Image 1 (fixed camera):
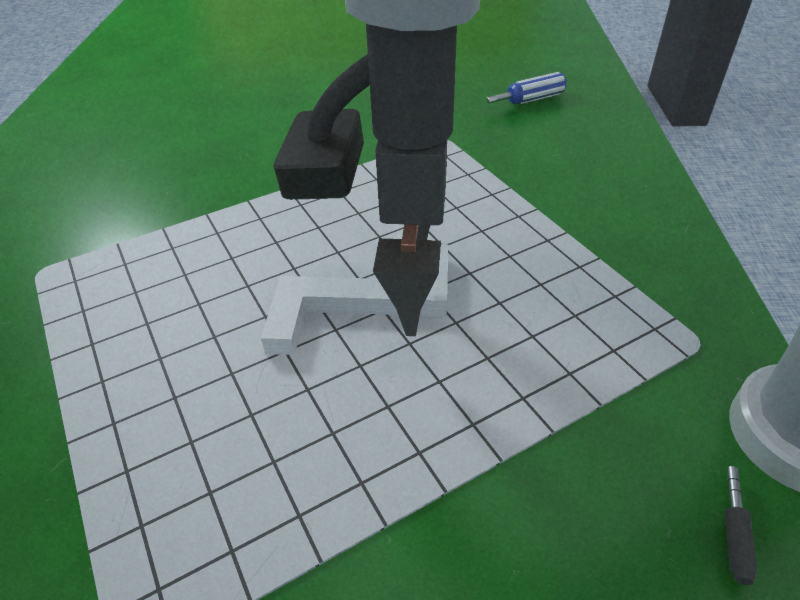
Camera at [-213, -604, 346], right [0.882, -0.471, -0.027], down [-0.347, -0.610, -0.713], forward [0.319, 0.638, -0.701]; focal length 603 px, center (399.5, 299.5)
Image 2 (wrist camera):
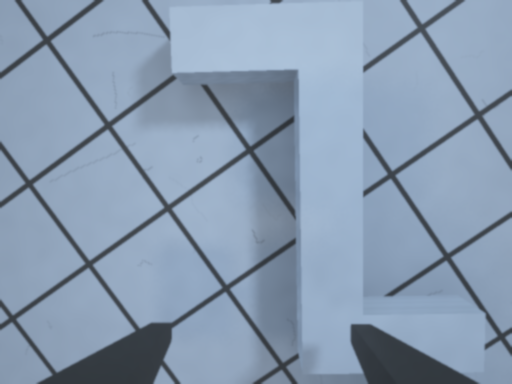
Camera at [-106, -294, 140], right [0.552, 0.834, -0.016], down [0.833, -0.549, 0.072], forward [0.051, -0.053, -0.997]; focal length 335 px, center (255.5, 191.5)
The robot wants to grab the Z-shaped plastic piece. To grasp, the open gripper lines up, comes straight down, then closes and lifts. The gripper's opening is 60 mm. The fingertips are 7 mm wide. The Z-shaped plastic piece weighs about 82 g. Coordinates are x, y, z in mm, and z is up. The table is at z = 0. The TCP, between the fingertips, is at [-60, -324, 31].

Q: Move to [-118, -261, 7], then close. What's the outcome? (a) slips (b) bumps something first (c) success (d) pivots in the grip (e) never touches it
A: c

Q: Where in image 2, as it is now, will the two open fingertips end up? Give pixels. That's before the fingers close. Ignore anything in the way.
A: [237, 95] and [392, 95]

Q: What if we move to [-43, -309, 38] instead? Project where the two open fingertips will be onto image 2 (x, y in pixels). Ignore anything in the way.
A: [236, 360] and [426, 362]

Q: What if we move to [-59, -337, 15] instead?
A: [158, 330] and [313, 332]

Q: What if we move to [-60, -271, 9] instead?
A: [298, 232] and [451, 232]

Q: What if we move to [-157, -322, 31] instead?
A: [9, 84] and [194, 84]
